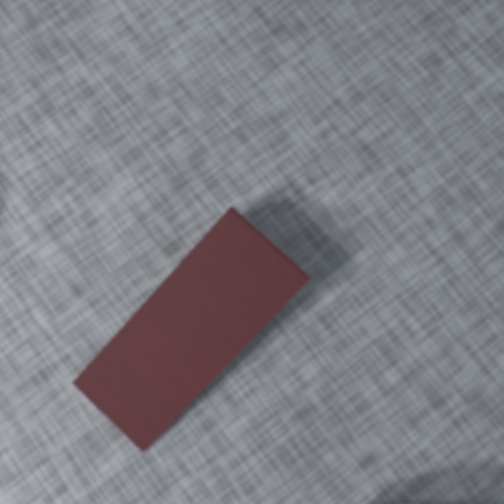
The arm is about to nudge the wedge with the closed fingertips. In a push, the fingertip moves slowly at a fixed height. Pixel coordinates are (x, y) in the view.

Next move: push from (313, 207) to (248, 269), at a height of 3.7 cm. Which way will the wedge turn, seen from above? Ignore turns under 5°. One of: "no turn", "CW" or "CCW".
no turn
